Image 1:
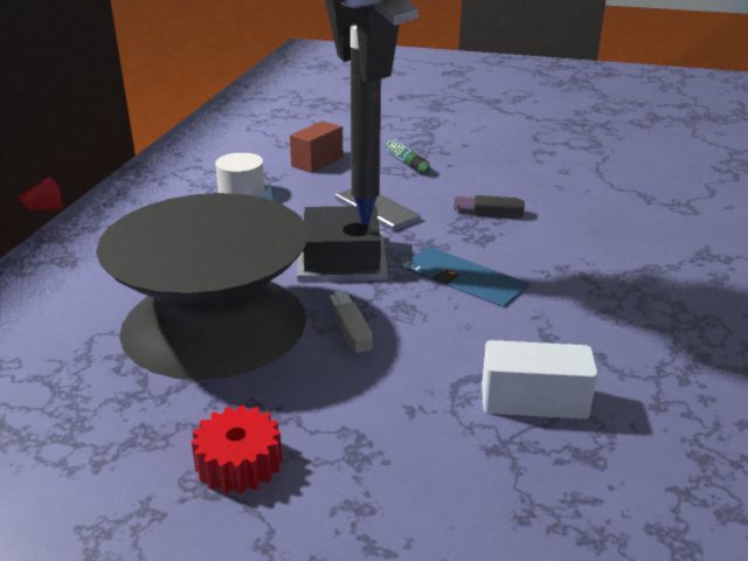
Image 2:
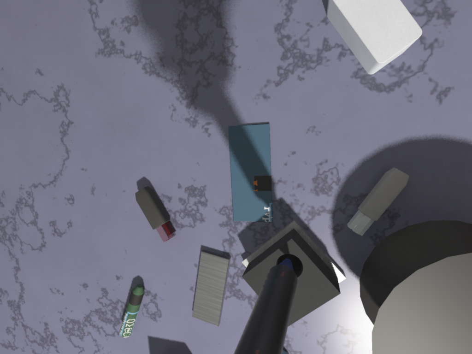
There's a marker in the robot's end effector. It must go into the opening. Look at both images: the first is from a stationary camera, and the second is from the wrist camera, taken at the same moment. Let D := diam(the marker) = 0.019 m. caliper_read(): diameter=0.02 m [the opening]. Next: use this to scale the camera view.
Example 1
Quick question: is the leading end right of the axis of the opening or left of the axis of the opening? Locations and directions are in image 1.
right

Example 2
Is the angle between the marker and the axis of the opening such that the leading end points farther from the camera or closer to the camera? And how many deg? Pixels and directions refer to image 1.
5° closer

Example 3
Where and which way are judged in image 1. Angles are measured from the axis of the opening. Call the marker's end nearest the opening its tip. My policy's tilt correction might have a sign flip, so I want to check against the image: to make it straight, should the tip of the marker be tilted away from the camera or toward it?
The tip should be tilted away from the camera.

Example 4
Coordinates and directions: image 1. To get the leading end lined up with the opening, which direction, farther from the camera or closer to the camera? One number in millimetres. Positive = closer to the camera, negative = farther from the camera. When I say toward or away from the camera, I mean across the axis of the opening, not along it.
-4.5

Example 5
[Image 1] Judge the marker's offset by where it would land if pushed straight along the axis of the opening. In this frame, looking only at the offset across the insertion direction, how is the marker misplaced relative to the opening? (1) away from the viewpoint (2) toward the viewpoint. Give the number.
2

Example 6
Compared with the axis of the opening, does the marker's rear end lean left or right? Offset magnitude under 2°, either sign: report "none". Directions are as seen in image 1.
none
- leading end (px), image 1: [365, 232]
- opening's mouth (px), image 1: [357, 229]
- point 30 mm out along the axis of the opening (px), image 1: [356, 189]
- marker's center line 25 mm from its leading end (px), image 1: [365, 197]
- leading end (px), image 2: [289, 257]
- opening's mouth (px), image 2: [289, 266]
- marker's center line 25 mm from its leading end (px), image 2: [283, 276]
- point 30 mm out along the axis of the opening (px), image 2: [285, 289]
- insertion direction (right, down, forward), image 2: [0.27, -0.15, 0.95]
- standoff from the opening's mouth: 0.2 mm
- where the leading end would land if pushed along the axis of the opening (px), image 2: [289, 257]
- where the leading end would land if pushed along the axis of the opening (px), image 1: [365, 232]
